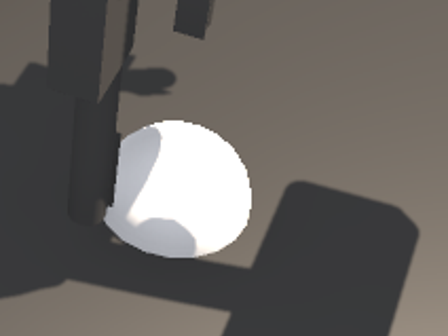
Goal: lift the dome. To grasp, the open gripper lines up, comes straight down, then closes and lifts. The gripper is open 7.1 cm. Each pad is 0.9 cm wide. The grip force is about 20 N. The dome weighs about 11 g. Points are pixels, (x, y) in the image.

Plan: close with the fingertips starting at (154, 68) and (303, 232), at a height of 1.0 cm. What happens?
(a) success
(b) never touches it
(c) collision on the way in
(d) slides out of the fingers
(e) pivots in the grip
d
